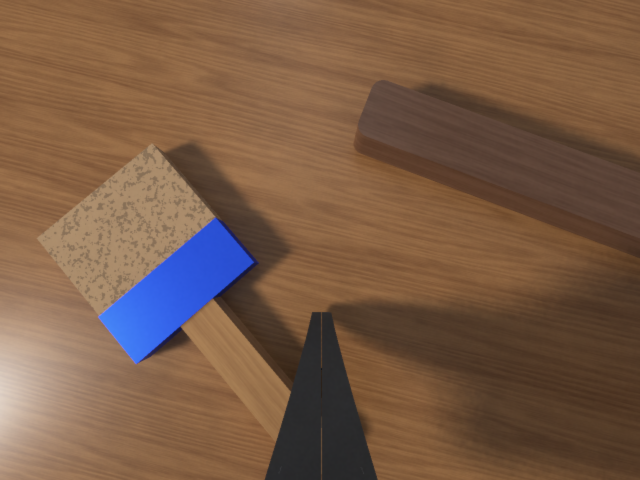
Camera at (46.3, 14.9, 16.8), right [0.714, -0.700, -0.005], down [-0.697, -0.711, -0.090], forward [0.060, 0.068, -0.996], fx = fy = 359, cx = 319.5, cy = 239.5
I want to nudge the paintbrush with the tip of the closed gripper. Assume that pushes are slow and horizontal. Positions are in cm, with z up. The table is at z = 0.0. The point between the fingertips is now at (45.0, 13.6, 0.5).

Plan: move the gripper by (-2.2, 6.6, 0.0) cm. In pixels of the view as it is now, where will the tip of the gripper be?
(185, 245)

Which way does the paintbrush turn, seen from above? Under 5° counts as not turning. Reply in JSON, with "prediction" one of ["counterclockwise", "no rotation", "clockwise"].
{"prediction": "counterclockwise"}

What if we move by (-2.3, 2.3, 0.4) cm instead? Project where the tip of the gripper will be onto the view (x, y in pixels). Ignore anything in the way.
(246, 316)
